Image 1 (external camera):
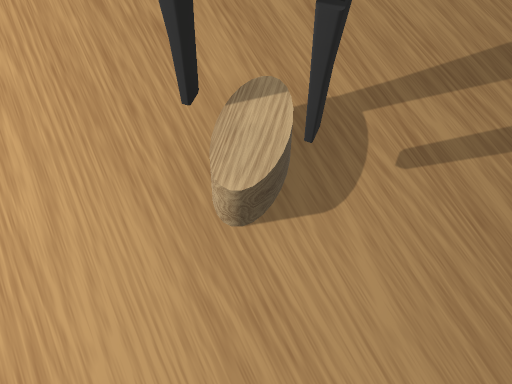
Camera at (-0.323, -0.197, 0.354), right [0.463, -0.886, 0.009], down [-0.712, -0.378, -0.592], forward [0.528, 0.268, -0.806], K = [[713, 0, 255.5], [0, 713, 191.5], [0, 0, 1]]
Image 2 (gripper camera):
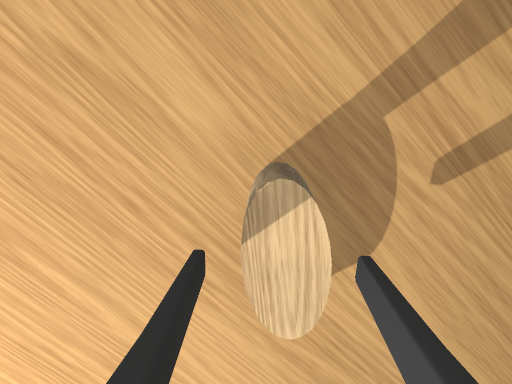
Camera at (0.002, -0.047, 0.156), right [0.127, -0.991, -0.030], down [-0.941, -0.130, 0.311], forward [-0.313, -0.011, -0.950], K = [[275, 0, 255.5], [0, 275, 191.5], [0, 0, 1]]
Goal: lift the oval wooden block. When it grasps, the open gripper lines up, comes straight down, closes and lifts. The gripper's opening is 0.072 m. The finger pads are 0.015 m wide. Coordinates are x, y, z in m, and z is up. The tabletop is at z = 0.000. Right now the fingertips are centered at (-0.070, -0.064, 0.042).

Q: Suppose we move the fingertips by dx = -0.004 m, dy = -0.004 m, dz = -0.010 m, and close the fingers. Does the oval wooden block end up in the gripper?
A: Yes

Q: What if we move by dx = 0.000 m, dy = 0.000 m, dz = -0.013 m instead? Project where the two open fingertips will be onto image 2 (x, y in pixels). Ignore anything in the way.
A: (210, 248) and (348, 253)

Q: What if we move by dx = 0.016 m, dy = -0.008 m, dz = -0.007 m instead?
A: (227, 228) and (377, 233)

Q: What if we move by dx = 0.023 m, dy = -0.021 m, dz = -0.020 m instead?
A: (255, 207) and (395, 212)

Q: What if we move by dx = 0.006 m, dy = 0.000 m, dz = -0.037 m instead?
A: (218, 218) and (339, 222)
